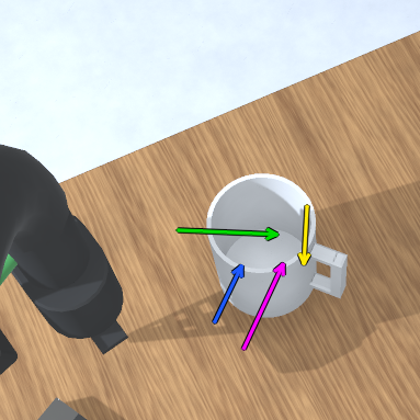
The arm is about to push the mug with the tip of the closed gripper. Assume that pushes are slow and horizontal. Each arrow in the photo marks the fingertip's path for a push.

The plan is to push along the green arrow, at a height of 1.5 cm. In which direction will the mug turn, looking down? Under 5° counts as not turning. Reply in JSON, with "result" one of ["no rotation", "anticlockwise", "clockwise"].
{"result": "clockwise"}
